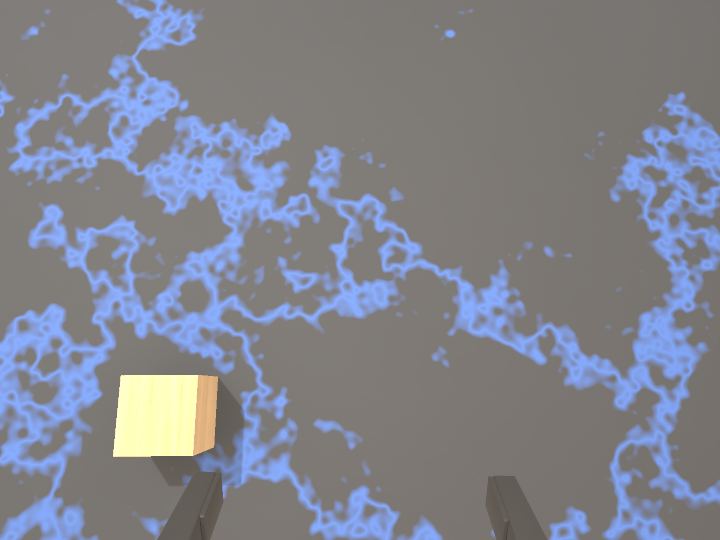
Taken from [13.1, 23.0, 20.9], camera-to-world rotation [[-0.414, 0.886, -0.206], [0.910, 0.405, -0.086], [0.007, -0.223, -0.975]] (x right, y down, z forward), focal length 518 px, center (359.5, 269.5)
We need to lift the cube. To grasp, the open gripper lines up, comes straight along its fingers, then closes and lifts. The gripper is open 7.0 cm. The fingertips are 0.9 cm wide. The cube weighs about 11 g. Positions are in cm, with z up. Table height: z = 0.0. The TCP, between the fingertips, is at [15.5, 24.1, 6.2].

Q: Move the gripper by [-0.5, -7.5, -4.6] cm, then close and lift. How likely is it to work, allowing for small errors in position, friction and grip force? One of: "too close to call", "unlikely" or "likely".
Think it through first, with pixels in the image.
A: Open fingertips: [78, 358] and [269, 361]
Their height above the table: 1.6 cm
Way in: clear.
The fingers overlap it by 1.5 cm from their tips.
Width at the pads: 2.6 cm
Once gripped, the pads press on it head-on.
Weight: about 11 g
Center of mass: [170, 413]
The pads can hold that.
Answer: likely

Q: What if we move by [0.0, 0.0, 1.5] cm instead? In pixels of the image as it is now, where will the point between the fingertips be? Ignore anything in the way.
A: [354, 500]

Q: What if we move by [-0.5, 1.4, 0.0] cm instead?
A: [409, 494]

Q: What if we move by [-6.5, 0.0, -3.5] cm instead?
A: [431, 292]
